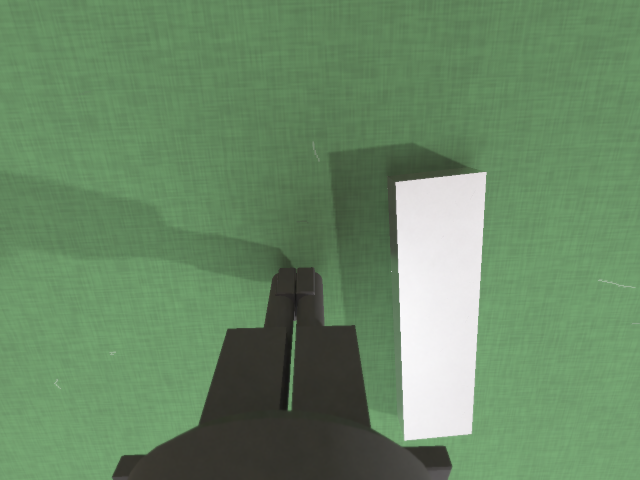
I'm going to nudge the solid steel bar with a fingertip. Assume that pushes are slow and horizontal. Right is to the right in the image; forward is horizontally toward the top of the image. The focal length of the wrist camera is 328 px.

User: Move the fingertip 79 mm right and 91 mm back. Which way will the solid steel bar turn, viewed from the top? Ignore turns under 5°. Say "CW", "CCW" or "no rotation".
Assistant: CCW

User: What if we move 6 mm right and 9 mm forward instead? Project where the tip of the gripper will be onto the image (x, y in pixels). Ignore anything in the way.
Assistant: (309, 264)

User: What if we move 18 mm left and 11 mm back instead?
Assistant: (263, 301)

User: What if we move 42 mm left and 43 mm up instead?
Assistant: (179, 334)

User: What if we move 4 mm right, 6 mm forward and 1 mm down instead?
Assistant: (305, 269)

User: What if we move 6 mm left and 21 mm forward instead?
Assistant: (283, 241)
